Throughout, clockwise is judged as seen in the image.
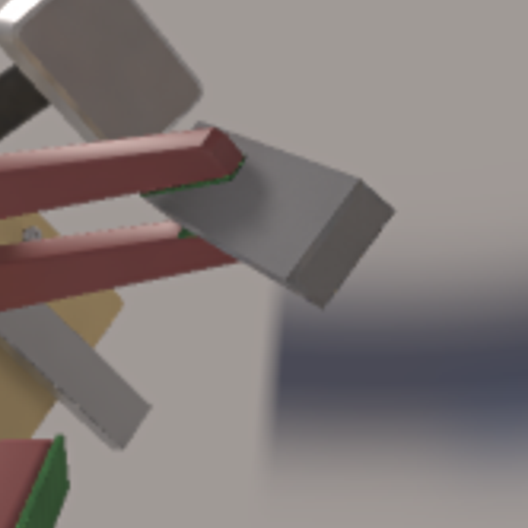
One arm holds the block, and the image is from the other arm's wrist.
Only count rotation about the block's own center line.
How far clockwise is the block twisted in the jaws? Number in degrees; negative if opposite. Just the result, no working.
-10
